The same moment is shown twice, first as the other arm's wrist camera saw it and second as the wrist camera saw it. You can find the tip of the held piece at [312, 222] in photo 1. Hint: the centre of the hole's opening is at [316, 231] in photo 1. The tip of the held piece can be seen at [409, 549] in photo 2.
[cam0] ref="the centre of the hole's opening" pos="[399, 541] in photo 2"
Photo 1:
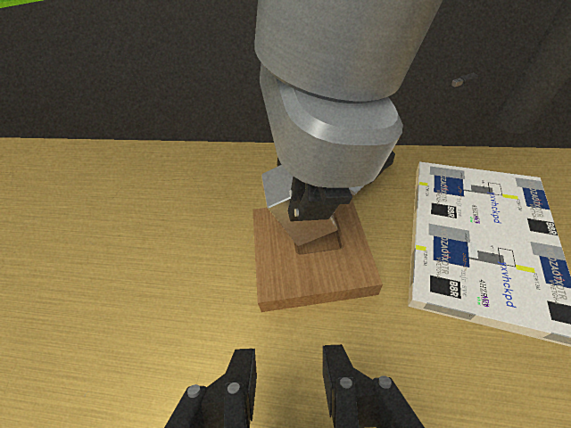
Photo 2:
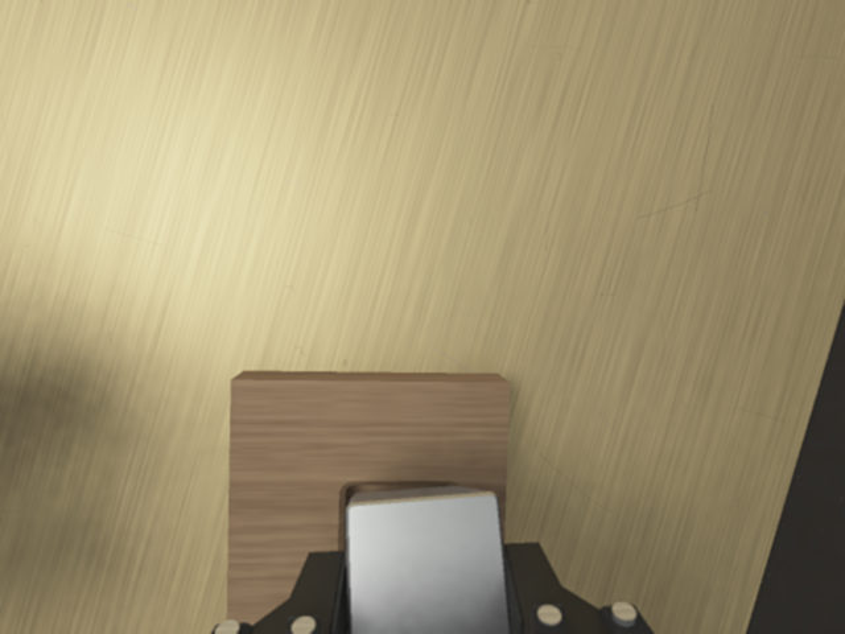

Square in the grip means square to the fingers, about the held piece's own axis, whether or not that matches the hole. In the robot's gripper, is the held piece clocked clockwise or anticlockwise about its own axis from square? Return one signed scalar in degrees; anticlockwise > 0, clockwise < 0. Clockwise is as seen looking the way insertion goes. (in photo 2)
2
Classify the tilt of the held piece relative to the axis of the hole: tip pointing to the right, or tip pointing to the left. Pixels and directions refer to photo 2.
left
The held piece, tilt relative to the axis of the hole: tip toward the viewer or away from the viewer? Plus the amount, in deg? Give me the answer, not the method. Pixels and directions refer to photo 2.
19° away
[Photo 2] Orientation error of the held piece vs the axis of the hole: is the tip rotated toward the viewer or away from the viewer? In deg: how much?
19° away
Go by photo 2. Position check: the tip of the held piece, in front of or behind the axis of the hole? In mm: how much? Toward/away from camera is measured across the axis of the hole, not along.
2.3 mm in front
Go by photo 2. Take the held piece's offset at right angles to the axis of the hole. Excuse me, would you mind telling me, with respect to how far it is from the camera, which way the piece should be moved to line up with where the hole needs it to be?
Farther from the camera
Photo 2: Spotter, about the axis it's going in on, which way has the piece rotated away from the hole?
Counterclockwise
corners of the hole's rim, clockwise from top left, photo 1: [292, 218], [333, 212], [342, 246], [298, 253]
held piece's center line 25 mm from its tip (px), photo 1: [301, 204]
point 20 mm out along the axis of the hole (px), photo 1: [316, 217]
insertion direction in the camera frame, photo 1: [0.08, 0.63, 0.77]
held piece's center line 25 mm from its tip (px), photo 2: [416, 561]
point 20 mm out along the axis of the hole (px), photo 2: [402, 572]
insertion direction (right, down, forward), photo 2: [-0.10, -0.04, 0.99]
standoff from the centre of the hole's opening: 11.0 mm
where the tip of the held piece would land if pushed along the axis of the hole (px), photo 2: [407, 533]
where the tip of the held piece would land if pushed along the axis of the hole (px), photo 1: [312, 229]
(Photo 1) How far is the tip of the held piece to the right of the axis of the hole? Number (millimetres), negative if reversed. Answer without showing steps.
-3.1
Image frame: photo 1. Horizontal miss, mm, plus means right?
-3.1 mm
